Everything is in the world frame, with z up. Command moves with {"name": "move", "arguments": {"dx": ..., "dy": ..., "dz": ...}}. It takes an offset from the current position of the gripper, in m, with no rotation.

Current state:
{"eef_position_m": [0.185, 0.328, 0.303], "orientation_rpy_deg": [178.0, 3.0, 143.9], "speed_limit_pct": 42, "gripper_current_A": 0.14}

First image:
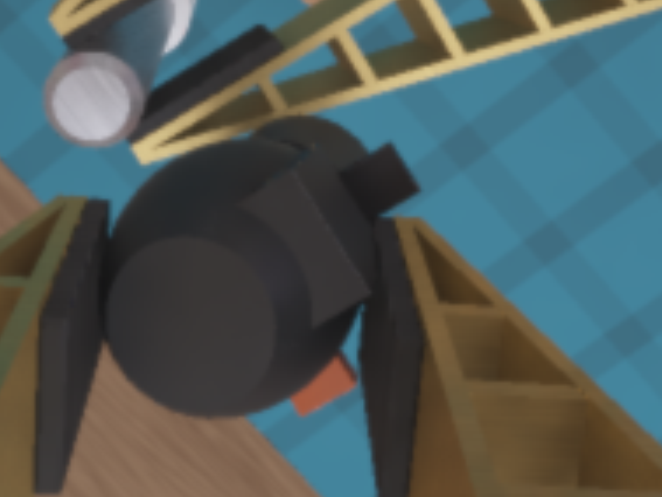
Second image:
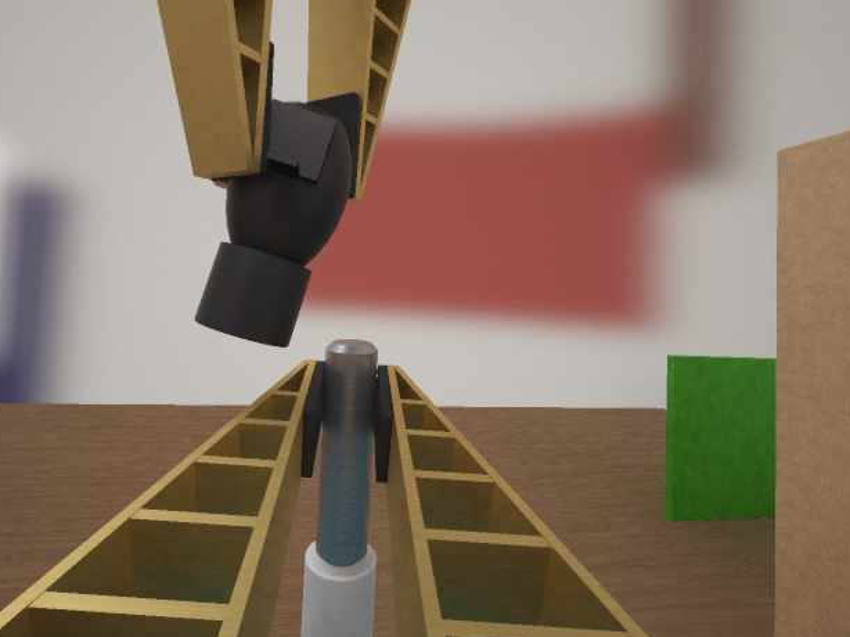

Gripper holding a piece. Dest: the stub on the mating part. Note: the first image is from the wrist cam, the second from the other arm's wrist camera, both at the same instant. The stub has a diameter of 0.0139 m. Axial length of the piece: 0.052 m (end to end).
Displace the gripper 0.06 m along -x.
{"name": "move", "arguments": {"dx": -0.060, "dy": 0.000, "dz": 0.000}}
